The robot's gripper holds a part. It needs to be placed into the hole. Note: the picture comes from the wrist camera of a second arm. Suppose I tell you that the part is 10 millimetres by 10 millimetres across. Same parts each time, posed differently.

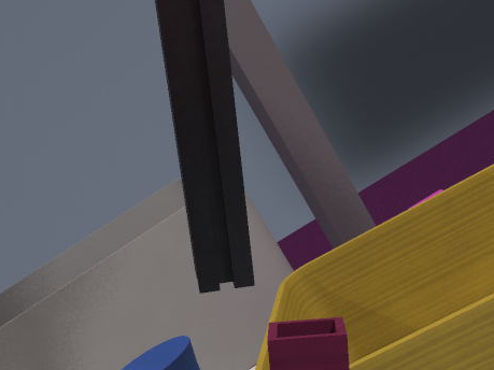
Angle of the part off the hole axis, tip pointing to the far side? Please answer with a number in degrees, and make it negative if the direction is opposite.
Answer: 17
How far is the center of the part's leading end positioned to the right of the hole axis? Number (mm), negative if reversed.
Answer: -14.4
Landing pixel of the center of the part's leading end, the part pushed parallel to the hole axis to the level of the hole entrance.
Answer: (230, 333)
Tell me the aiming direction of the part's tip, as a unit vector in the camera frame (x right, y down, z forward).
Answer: [0.04, 0.83, 0.56]

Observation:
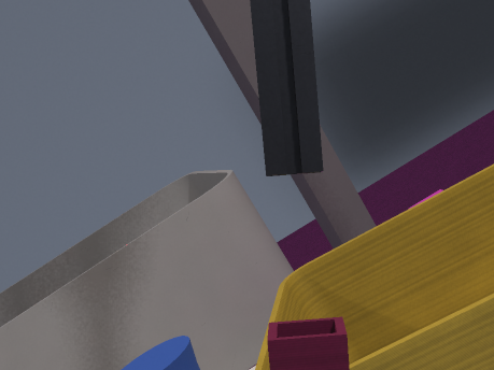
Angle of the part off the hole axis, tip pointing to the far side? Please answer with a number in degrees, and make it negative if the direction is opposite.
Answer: -5
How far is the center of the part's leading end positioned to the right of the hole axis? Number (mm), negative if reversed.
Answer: 0.0
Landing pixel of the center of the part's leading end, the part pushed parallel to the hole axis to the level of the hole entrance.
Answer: (306, 328)
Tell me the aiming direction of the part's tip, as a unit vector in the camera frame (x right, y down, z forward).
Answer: [0.08, 0.97, 0.22]

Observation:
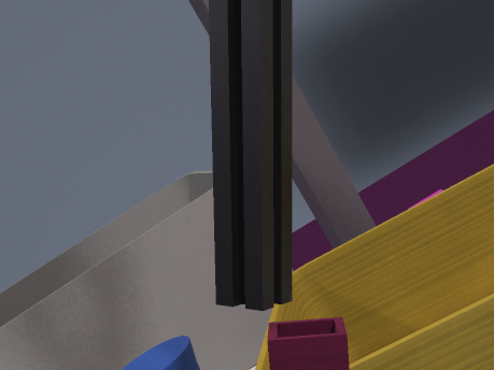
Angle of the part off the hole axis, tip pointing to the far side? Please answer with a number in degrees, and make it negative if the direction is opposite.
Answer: 0
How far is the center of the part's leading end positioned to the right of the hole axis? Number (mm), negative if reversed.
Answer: -9.2
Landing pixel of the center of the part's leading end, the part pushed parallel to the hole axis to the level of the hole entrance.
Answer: (257, 336)
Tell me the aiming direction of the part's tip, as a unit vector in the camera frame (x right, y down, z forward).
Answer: [-0.02, 0.95, 0.30]
